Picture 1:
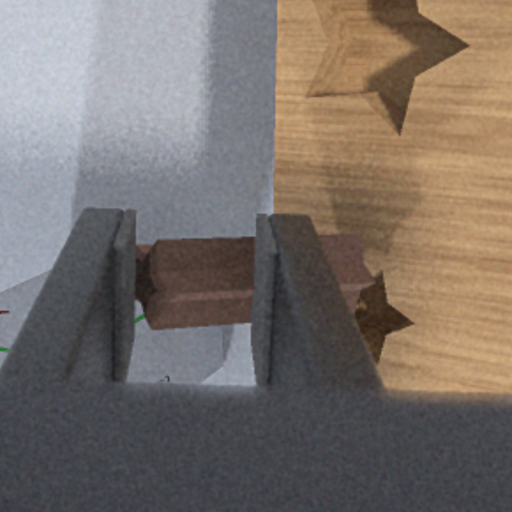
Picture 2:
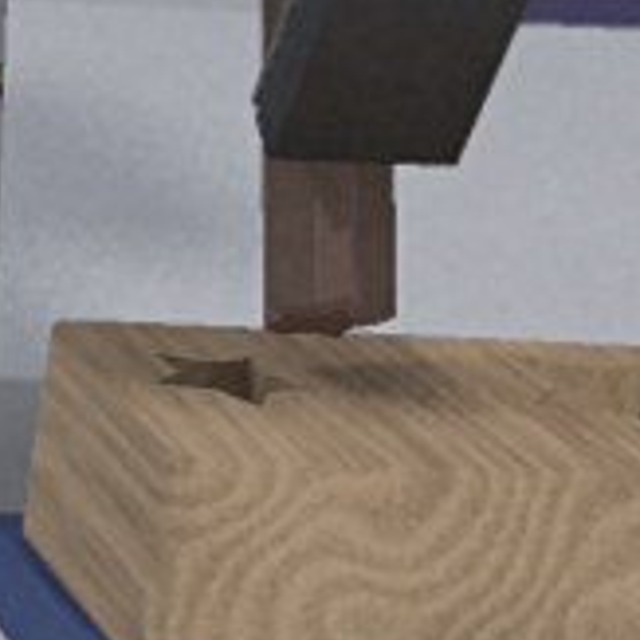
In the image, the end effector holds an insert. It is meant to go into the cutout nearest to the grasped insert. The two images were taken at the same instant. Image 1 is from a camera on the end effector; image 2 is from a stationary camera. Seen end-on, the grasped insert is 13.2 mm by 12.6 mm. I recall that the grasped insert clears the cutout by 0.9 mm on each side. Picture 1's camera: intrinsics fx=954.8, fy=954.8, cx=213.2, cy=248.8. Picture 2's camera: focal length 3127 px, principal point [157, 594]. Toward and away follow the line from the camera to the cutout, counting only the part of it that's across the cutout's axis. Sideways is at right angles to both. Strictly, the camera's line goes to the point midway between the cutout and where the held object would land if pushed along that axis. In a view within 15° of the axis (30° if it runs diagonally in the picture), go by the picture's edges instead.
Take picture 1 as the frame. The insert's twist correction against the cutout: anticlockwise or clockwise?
The twist correction is anticlockwise.
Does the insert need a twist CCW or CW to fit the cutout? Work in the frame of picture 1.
It needs a 3° twist CCW.
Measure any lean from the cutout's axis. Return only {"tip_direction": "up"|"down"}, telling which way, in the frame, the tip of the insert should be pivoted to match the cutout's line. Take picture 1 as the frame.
{"tip_direction": "up"}
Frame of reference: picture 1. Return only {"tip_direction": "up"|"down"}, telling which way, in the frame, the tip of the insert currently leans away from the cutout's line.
{"tip_direction": "down"}
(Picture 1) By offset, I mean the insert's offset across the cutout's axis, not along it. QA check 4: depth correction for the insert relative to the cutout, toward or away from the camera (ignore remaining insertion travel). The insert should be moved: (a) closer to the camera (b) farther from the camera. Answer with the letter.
b
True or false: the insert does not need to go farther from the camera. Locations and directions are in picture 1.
False
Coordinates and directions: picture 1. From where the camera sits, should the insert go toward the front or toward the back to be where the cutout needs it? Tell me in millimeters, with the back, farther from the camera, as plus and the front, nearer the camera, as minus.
+5 mm
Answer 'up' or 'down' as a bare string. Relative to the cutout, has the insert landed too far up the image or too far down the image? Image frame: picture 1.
up
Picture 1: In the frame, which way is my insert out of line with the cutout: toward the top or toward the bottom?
top
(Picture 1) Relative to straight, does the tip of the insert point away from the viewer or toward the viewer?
toward
